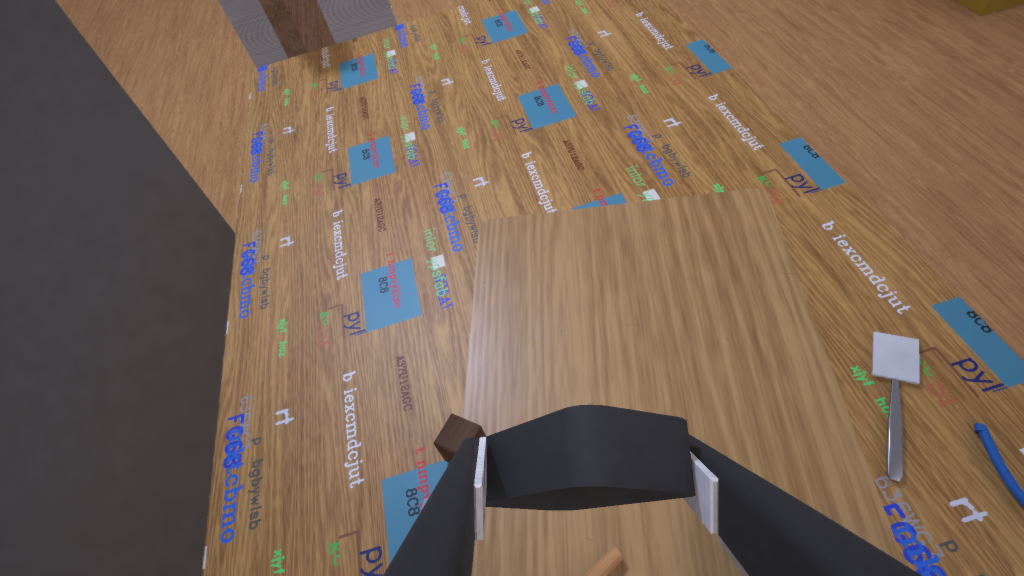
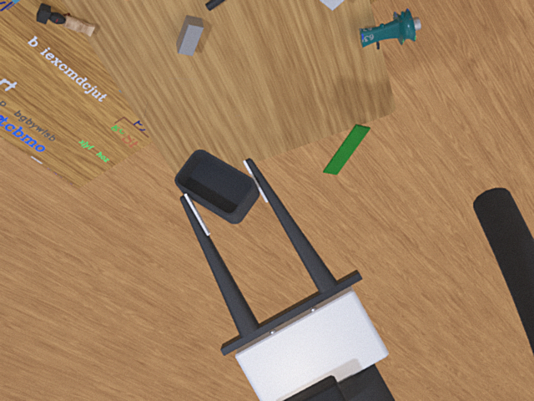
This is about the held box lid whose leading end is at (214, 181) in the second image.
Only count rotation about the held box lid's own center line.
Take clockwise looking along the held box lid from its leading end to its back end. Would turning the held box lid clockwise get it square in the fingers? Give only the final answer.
yes
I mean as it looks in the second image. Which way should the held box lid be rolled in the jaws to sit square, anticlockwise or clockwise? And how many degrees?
clockwise, 29 degrees
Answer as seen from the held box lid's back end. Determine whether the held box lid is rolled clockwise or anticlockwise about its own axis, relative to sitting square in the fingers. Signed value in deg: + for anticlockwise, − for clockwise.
-29
